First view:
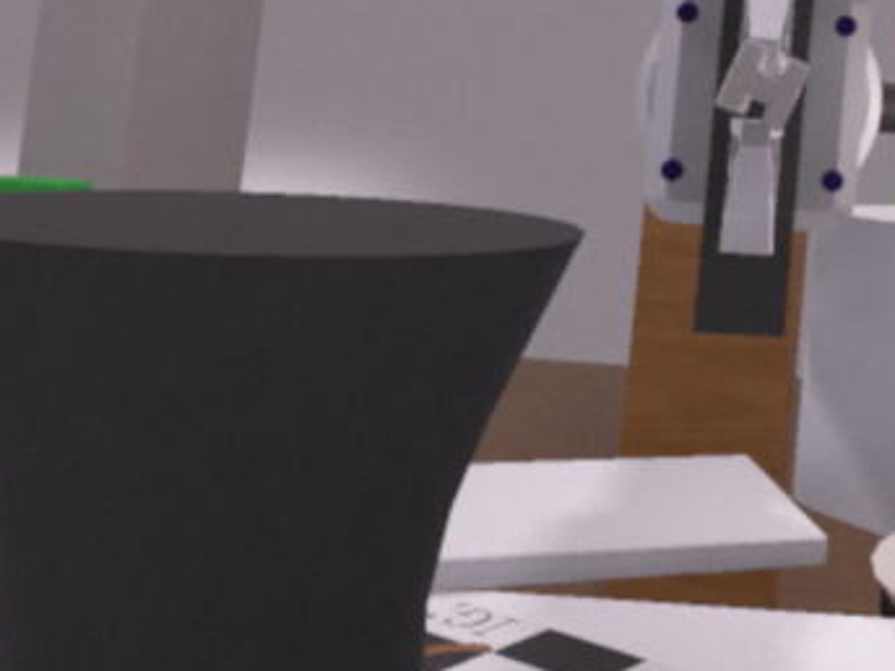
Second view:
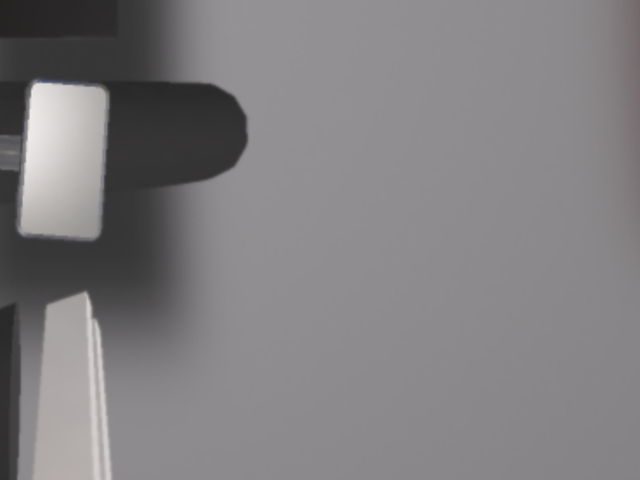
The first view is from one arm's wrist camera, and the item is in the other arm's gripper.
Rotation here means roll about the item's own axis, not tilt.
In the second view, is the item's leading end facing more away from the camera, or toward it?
Away
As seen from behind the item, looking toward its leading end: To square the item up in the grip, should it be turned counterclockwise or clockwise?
Clockwise
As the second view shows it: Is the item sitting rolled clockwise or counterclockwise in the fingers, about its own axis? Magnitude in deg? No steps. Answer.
19° counterclockwise
